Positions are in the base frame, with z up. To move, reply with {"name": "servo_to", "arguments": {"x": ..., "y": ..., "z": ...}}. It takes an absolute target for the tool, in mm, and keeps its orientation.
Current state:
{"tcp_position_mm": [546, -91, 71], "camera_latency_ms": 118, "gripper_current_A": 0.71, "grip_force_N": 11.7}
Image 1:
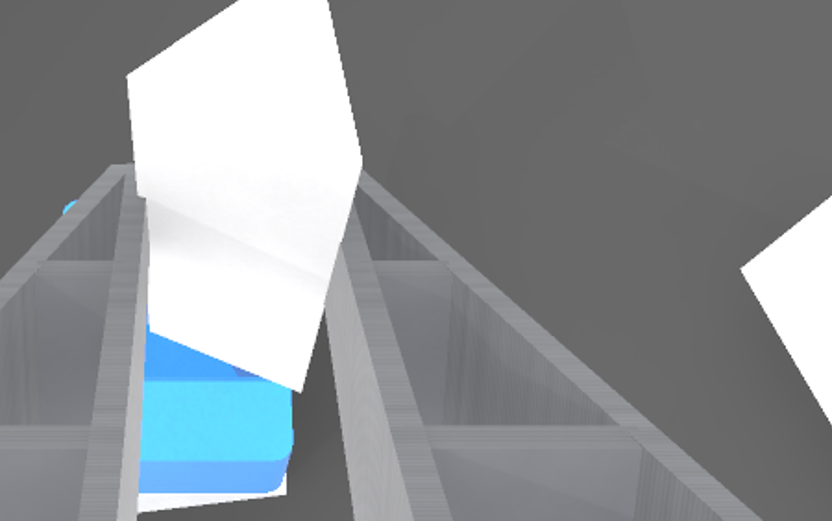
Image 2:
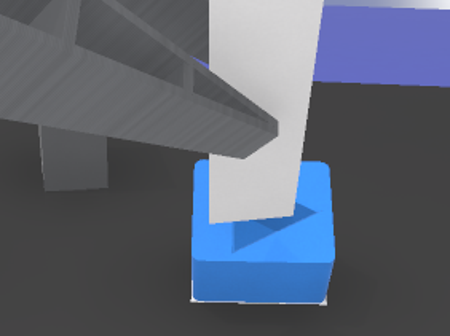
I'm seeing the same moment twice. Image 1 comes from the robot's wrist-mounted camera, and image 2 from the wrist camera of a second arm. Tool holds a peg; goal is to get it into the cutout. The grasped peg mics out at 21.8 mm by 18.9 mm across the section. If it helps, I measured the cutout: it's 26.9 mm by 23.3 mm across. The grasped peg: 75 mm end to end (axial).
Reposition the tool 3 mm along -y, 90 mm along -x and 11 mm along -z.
{"name": "servo_to", "arguments": {"x": 456, "y": -94, "z": 60}}
